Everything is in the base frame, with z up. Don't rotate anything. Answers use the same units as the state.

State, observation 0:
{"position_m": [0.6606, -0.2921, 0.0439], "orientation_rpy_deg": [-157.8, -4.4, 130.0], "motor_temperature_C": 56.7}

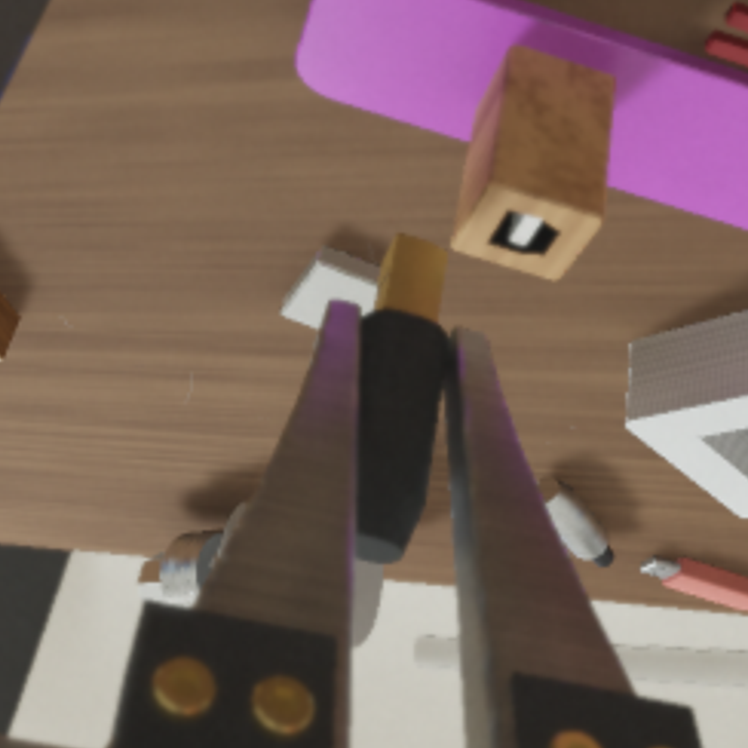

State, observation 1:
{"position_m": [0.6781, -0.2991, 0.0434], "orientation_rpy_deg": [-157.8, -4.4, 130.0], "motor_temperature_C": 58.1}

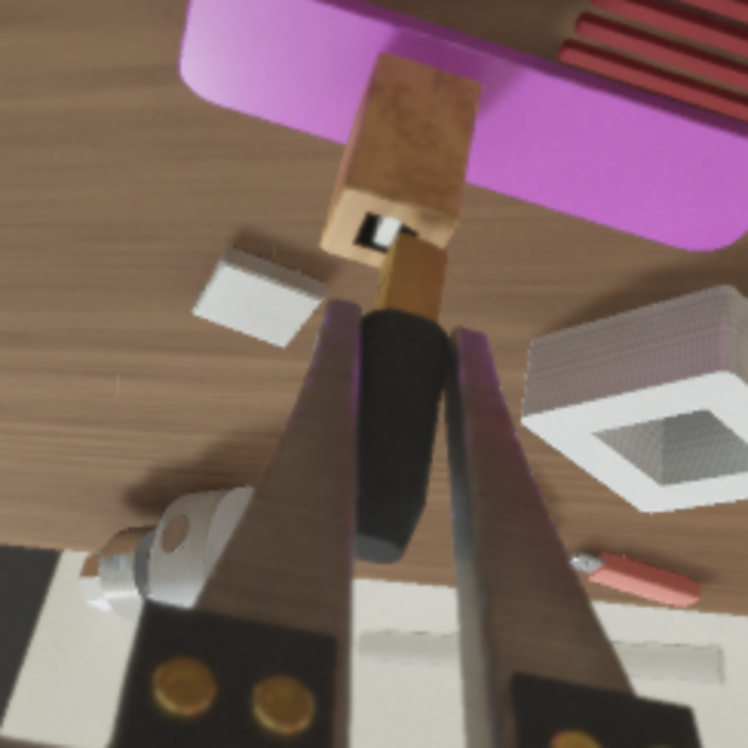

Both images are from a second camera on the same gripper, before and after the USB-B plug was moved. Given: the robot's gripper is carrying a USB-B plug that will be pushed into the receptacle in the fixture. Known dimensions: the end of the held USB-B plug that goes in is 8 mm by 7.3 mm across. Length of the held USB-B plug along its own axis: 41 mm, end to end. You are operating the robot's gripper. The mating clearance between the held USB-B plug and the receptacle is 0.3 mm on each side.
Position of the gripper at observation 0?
[0.6606, -0.2921, 0.0439]
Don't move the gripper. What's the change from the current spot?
[0.0000, 0.0000, 0.0000]
